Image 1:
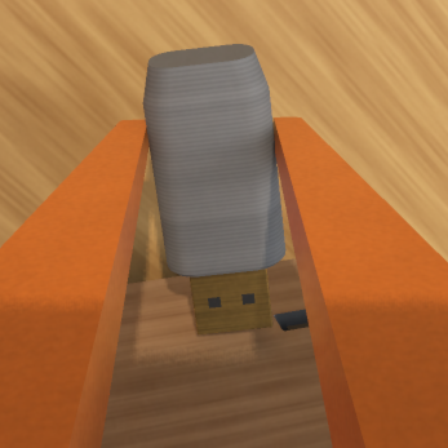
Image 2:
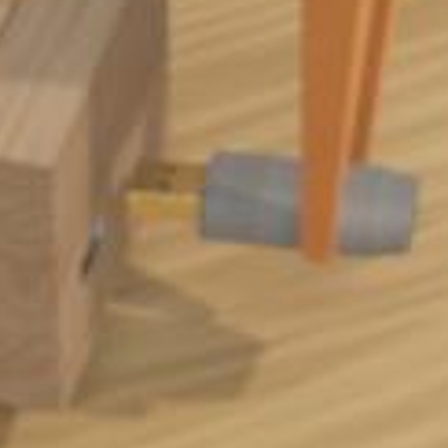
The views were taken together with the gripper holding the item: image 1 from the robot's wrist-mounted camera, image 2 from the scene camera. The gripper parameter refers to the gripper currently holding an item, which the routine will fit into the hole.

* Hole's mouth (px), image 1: (313, 316)
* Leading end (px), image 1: (234, 323)
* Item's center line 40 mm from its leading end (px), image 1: (205, 88)
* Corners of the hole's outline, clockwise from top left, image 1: (273, 314), (341, 303), (354, 319), (283, 331)
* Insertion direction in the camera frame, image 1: [0.01, 0.96, 0.27]
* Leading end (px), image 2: (131, 186)
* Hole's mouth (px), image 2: (91, 251)
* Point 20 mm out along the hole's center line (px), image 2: (214, 274)
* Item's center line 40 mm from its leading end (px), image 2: (382, 212)
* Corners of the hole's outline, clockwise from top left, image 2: (102, 213), (103, 236), (80, 290), (79, 267)
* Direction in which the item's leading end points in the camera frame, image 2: [-0.98, -0.11, 0.19]
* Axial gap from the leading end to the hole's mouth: 2.6 mm
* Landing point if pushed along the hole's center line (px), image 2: (116, 183)
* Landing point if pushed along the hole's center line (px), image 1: (235, 337)
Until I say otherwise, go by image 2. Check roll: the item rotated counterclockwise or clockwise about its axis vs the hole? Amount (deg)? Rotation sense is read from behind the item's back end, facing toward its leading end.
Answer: Clockwise, 14°
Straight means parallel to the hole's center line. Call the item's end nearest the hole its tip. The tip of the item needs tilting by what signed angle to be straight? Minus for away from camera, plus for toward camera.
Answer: -4°
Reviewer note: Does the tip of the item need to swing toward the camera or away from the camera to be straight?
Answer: The tip needs to swing 4° away from the camera.
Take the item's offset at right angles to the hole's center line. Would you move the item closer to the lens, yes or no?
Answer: Yes
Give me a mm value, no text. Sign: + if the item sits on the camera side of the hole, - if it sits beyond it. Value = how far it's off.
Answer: -8.8
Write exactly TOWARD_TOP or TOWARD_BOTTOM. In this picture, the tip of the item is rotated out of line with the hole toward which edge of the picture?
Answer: TOWARD_BOTTOM
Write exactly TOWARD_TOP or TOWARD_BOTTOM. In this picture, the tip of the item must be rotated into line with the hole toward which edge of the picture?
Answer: TOWARD_TOP
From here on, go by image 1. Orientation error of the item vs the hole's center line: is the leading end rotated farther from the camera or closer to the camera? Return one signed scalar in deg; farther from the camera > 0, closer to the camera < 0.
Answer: 2
